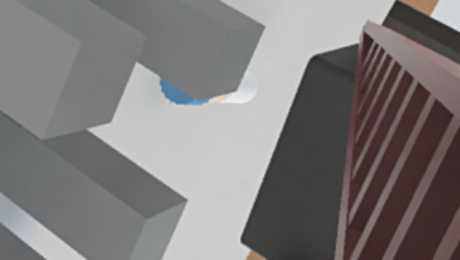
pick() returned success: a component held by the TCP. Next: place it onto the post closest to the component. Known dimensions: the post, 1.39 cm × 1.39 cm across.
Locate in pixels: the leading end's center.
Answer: (314, 131)
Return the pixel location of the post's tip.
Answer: (233, 62)
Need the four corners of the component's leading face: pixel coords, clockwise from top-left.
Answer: (309, 54), (380, 36), (318, 189), (236, 245)
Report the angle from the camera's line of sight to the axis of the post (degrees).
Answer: 67
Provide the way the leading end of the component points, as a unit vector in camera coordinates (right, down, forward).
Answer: [-0.84, -0.39, 0.37]
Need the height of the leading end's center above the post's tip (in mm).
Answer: 18
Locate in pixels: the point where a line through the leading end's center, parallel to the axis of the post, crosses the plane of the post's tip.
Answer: (231, 80)
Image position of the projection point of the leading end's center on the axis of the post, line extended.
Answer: (319, 113)
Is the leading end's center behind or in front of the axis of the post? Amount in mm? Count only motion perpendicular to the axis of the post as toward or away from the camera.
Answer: 4 mm behind
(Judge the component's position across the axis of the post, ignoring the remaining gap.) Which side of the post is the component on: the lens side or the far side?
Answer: the far side
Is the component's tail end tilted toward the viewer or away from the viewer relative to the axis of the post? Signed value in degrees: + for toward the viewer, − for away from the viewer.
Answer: +1
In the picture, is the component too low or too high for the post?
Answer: It's too low in the picture.
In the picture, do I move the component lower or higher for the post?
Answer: Move it higher in the picture.
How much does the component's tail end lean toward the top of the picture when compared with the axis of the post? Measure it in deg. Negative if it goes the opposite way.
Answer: +3
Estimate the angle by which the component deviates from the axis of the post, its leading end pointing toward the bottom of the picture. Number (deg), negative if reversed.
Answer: +3
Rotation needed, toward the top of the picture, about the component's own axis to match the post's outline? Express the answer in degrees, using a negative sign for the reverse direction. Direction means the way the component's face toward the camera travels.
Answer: +2
